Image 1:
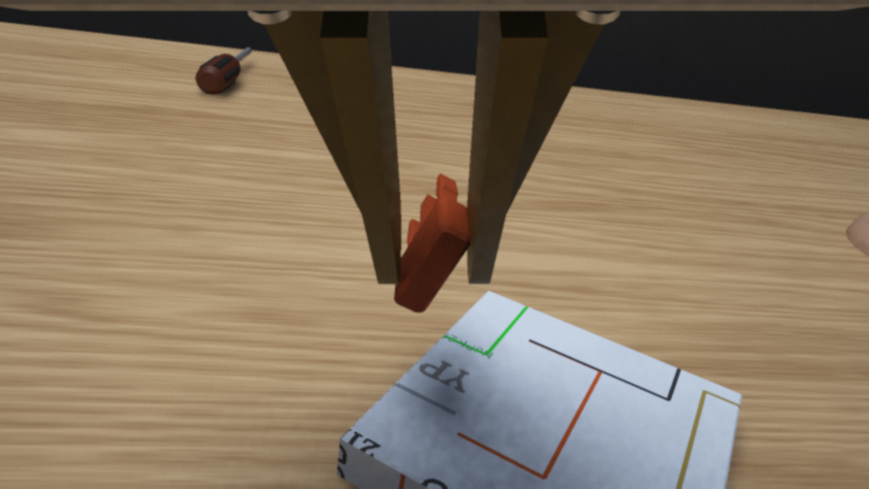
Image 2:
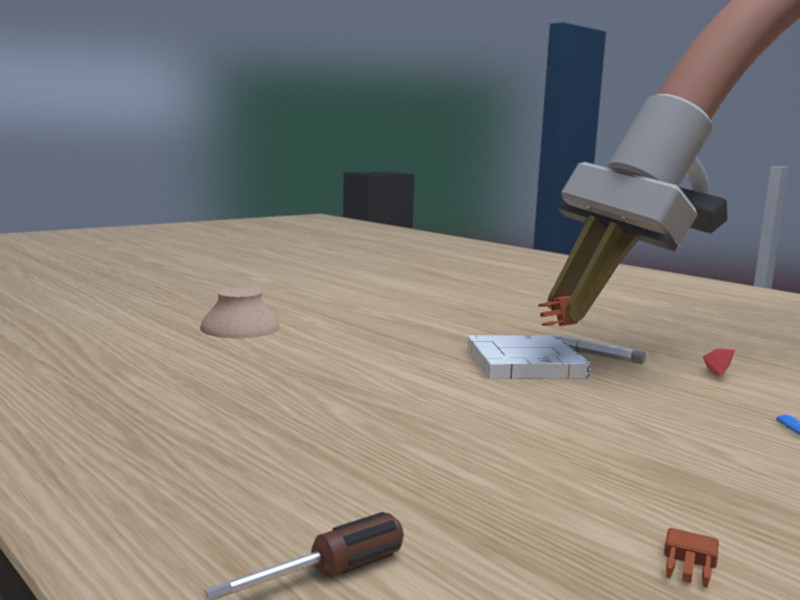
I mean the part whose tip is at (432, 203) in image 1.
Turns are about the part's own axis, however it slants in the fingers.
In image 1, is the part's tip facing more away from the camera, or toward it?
away
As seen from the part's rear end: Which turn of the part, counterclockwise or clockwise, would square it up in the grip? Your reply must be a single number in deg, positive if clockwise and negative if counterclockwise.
-30
